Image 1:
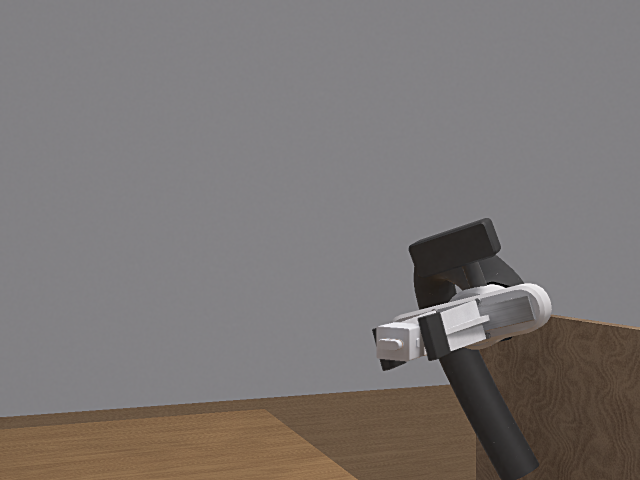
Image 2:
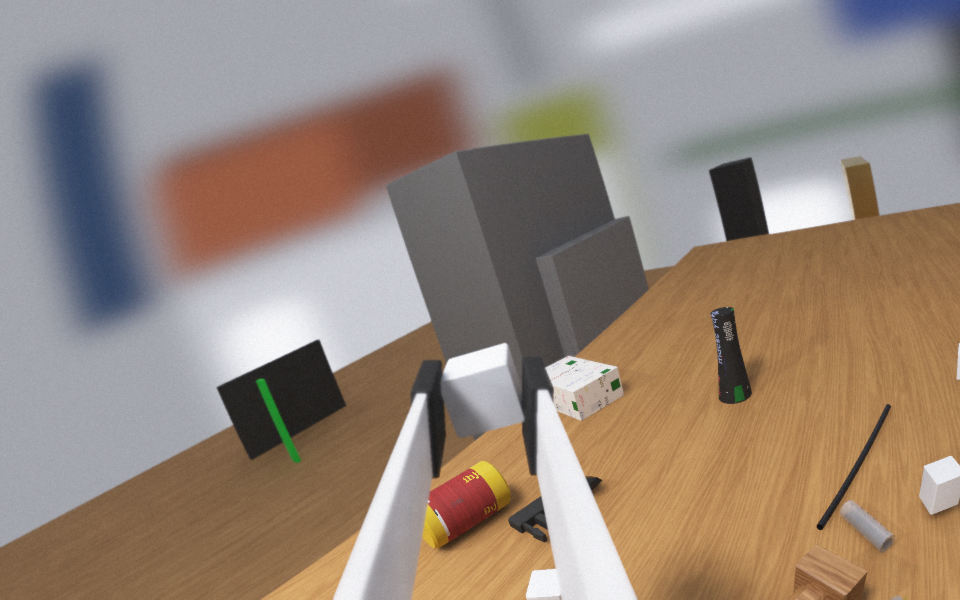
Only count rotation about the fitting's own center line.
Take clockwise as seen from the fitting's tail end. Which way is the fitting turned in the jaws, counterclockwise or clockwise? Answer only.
counterclockwise

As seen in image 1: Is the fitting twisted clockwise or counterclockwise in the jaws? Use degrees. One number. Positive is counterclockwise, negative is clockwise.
-16

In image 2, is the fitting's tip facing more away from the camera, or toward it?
away

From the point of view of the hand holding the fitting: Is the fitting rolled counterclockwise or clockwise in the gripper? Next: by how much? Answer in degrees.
counterclockwise, 16 degrees

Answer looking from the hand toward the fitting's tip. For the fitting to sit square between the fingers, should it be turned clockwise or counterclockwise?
clockwise
